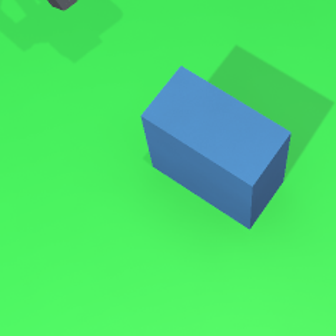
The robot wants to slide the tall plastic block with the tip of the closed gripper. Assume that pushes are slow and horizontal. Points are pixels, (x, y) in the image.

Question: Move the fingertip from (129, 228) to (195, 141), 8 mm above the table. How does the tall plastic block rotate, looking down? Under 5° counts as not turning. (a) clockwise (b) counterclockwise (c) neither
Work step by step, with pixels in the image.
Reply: In the image, it goes mostly up.
The center of mass is at (216, 150). Projected to the push's height, it's at (217, 168).
The push's line passes left of the center of mass.
Pushing up, left of the center of mass, turns it clockwise.
Answer: a
